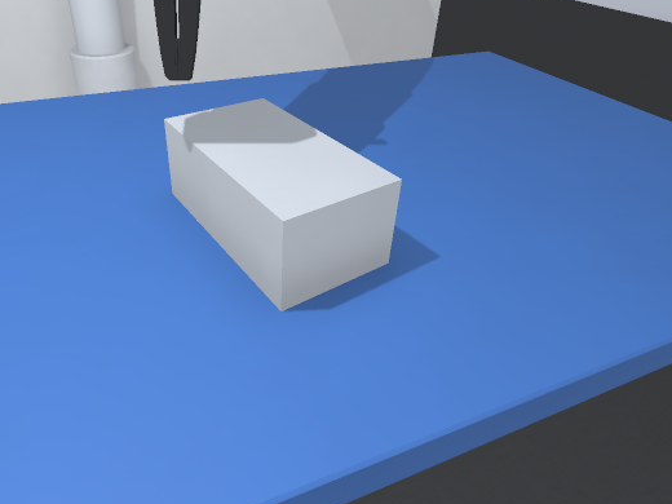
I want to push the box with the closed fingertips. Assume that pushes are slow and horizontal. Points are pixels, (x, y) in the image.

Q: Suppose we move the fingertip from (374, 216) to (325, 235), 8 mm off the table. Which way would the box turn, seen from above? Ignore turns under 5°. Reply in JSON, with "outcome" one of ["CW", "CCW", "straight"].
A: {"outcome": "CW"}
